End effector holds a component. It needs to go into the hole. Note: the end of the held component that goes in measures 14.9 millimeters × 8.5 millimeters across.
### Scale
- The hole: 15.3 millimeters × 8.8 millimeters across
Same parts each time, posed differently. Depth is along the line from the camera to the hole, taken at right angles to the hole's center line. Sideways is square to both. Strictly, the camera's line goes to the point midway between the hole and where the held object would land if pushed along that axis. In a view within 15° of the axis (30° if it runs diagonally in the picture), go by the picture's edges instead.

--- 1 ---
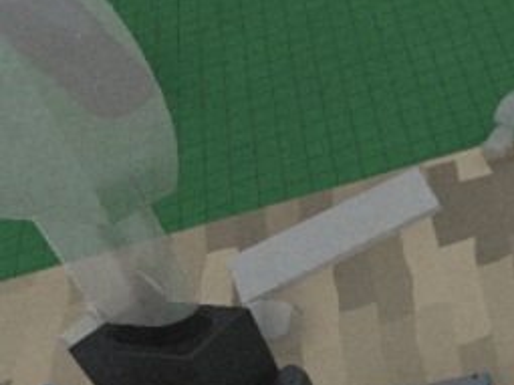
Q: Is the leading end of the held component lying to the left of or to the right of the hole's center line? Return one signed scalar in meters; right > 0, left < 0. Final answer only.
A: 0.0000
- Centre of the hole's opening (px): (161, 325)

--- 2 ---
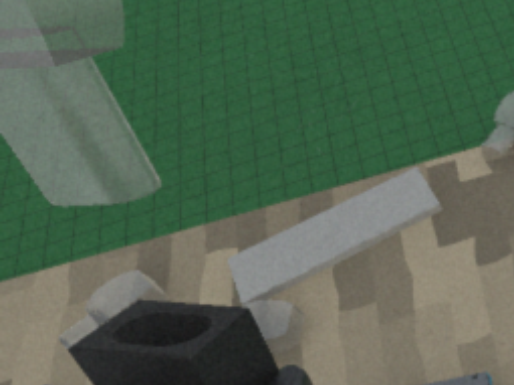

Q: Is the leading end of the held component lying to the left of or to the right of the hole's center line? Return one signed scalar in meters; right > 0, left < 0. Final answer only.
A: +0.0027
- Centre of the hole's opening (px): (161, 325)

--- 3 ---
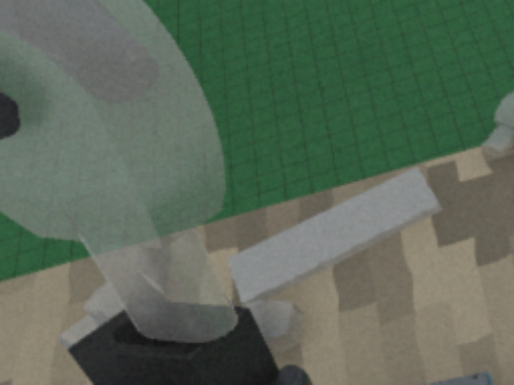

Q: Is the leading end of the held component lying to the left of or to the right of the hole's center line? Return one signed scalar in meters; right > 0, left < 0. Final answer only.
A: +0.0034

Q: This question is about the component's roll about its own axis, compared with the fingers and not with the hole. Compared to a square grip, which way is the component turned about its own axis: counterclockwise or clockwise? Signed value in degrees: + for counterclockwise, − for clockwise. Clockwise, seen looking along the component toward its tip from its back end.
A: 0
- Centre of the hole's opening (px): (161, 325)

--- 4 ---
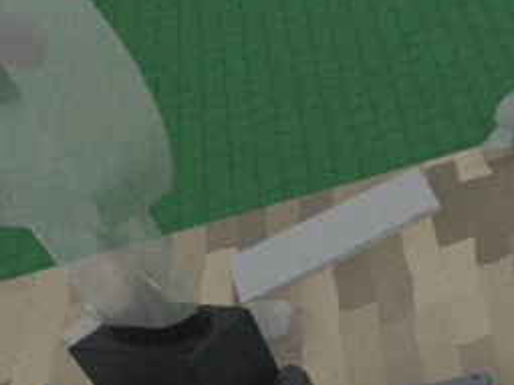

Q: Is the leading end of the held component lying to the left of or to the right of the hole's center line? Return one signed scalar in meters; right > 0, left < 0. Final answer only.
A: 0.0000
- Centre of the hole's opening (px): (161, 325)

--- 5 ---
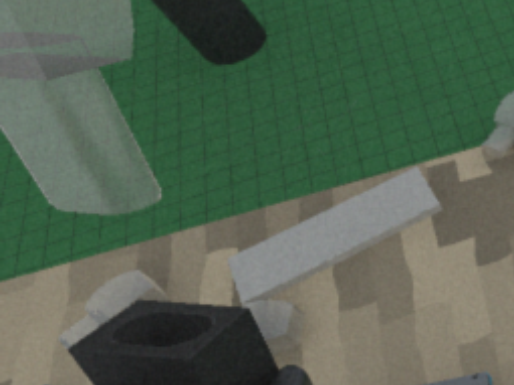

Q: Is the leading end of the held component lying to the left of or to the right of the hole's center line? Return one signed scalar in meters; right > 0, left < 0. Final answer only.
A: +0.0024
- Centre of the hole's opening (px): (161, 325)

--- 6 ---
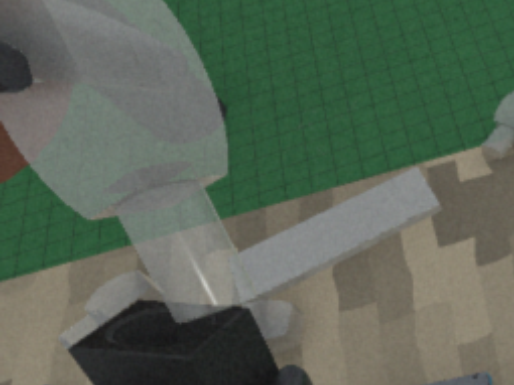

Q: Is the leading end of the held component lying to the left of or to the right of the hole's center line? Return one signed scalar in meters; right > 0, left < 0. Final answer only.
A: +0.0077

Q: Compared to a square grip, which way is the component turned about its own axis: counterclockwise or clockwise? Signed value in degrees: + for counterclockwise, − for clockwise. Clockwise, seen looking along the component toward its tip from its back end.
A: +1
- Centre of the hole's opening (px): (161, 325)
